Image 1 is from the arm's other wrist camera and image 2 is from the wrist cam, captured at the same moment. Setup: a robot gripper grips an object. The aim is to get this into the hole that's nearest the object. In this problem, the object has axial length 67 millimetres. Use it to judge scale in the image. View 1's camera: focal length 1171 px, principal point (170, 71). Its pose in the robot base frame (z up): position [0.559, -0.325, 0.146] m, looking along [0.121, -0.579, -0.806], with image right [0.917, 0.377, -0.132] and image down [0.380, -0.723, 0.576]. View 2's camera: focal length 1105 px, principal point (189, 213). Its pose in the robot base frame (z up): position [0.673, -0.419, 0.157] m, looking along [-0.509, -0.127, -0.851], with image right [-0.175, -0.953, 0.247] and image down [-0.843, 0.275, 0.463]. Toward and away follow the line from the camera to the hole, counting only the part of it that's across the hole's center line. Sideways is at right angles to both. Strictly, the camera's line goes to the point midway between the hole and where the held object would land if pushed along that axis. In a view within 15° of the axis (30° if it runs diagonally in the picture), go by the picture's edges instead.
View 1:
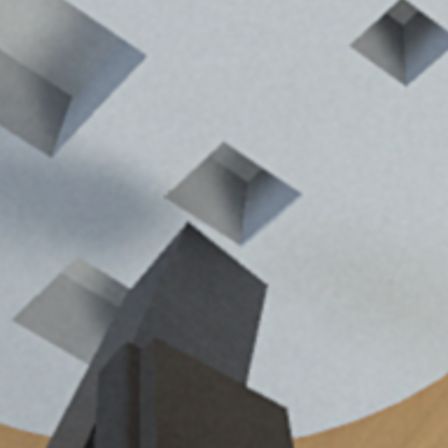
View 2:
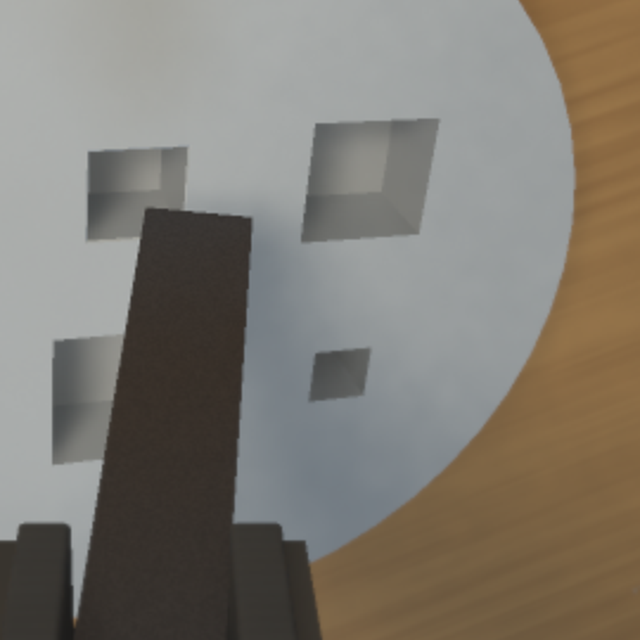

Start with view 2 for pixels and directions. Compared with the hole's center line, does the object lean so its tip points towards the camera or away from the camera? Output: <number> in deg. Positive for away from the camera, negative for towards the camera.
-7

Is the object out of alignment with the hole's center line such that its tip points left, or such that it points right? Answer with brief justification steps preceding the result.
Tip at (196, 249)
50 mm back along its center line: (156, 598)
If it were straight, that would be at (328, 506)
The difference has a component of 199.3 px left
At about 10.17 px/mm, that's 199.3 / 10.17 = 19.6 mm
Its tail end leans asin(19.6 / 50) = 23° that way, so its tip points right
So: Right

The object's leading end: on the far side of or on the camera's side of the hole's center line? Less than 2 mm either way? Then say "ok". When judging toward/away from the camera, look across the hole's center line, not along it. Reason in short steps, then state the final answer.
View 2: tip at (196, 249), hole at (137, 195)
View 1: tip at (196, 289), hole at (231, 196)
Let g be the gap along the axis, d the offset away from view 2's camera, and s the offset to the right in view 2
s ≈ 4.0 mm
In view 2 it looks 10.0 mm out along the axis: 0.49 g + 0.87 d - 0.02 s = 10.0
In view 1 it looks 13.2 mm out along the axis: 0.67 g - 0.09 d + 0.74 s = 13.2
Solving: g = 15.7 mm, d = 2.8 mm
So: Far side
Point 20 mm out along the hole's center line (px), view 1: (218, 296)
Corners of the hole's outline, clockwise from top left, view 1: (163, 198), (223, 142), (301, 195), (239, 247)
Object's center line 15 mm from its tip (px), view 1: (180, 333)
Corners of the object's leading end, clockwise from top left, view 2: (145, 207), (252, 217), (243, 290), (143, 280)
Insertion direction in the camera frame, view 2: [-0.25, -0.46, 0.85]
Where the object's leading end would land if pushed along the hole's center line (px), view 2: (169, 197)
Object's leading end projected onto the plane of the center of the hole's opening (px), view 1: (208, 212)

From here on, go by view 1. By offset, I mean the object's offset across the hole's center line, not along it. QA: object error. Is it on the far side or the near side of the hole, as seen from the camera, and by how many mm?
Far side, 3.7 mm
